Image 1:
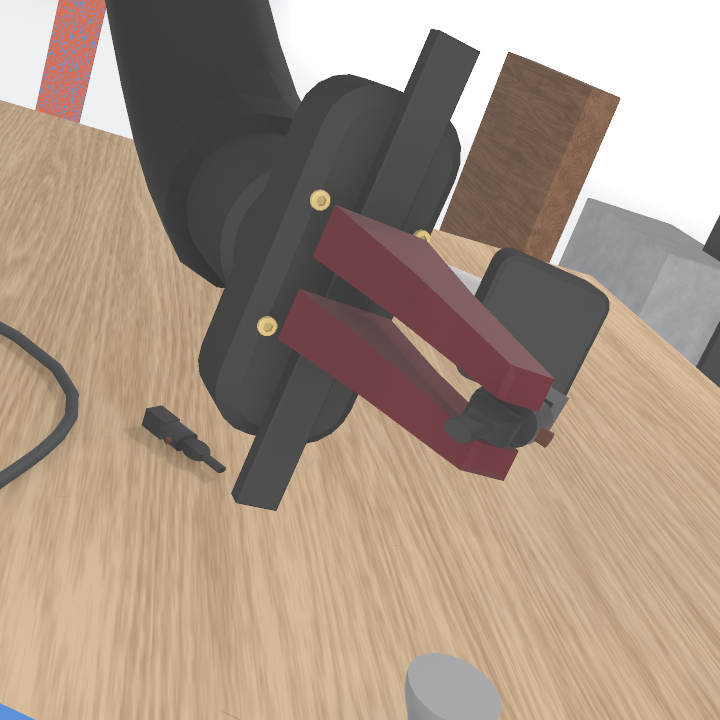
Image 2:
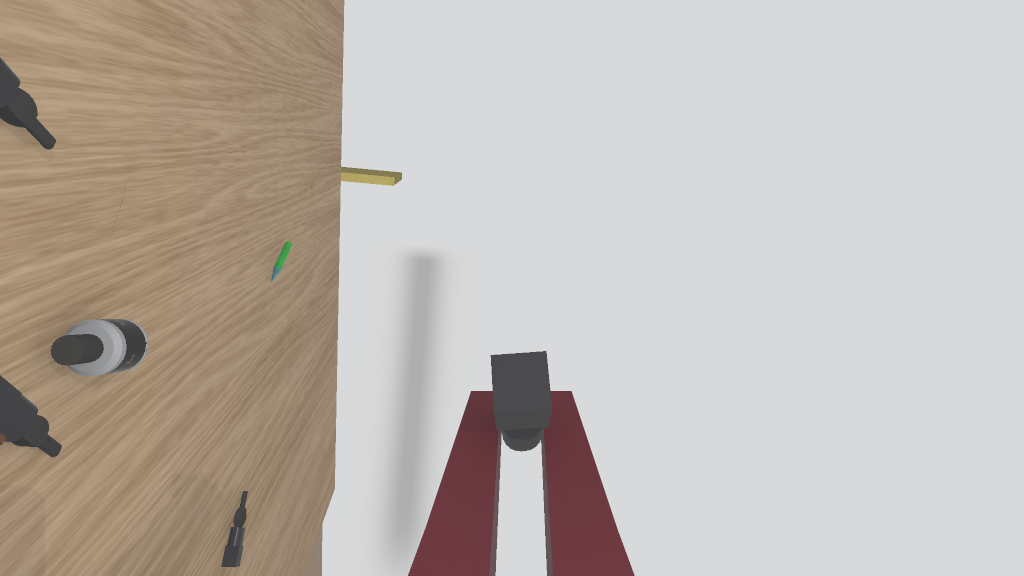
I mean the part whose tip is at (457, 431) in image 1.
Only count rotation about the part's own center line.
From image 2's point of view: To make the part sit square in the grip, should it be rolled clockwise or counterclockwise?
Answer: Clockwise

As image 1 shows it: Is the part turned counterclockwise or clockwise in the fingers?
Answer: Clockwise
